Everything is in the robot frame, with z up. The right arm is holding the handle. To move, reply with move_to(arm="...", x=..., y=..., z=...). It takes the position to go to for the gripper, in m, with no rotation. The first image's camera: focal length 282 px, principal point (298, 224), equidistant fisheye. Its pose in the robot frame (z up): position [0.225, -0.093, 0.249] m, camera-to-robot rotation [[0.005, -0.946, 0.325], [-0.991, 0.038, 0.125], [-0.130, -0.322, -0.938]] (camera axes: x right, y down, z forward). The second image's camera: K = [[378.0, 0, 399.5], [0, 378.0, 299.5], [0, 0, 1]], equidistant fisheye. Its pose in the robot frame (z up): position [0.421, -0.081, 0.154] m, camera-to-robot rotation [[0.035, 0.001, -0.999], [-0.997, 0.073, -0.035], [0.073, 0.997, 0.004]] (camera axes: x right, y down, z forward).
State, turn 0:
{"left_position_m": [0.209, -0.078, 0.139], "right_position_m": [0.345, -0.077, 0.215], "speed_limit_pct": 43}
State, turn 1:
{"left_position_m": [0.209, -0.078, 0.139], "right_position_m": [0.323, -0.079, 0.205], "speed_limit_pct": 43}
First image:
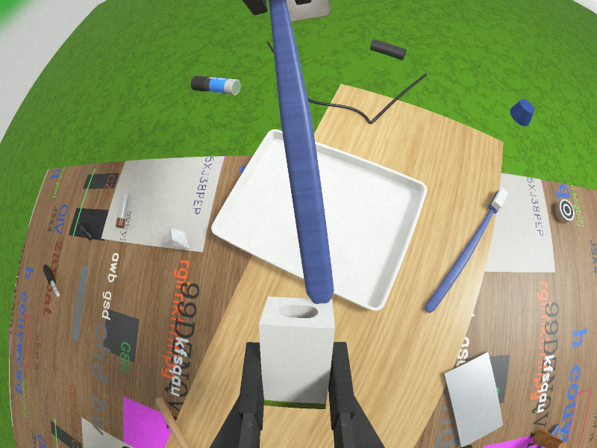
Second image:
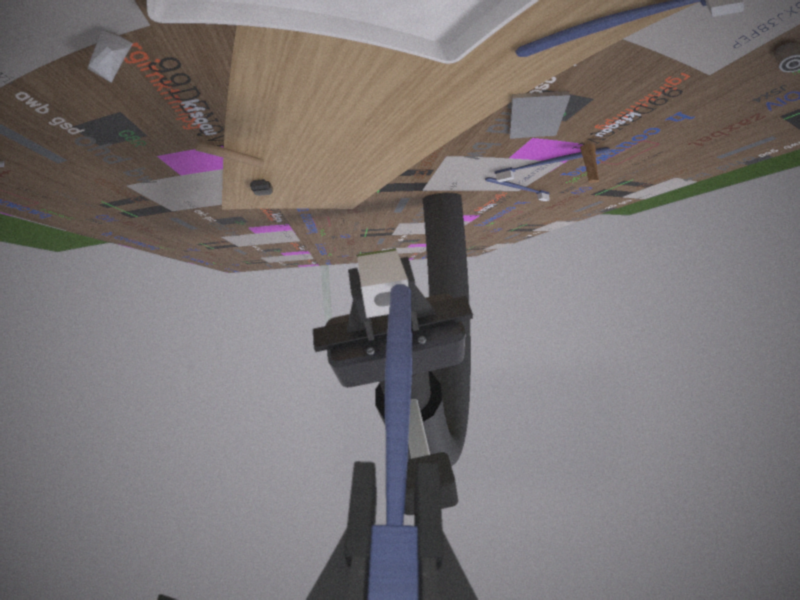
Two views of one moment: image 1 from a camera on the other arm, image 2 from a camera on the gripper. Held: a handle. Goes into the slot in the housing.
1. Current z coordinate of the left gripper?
0.139 m
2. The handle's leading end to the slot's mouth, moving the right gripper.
move_to(arm="right", x=0.319, y=-0.072, z=0.211)
